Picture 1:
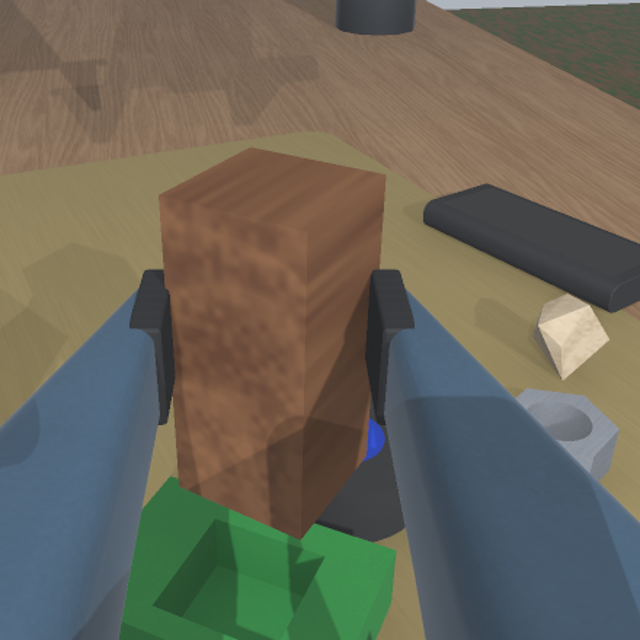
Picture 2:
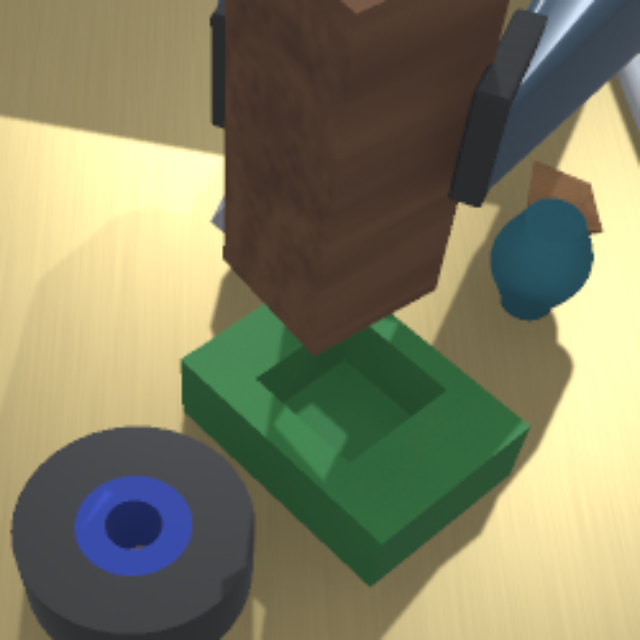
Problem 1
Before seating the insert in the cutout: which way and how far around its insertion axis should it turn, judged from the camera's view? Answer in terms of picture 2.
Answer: counterclockwise 6°
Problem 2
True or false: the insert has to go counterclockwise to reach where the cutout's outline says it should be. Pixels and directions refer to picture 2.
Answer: True.
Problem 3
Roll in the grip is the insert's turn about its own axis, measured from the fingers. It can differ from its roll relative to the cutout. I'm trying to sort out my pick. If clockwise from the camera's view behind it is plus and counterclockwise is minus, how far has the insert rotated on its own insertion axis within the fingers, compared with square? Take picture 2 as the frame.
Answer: 31°
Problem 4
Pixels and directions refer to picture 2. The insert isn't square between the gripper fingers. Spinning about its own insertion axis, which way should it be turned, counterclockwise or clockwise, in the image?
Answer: counterclockwise
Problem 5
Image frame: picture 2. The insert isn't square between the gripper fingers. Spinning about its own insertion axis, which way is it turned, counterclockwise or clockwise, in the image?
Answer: clockwise
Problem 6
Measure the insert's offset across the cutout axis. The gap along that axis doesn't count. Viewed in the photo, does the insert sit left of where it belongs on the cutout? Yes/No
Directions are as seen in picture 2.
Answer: Yes
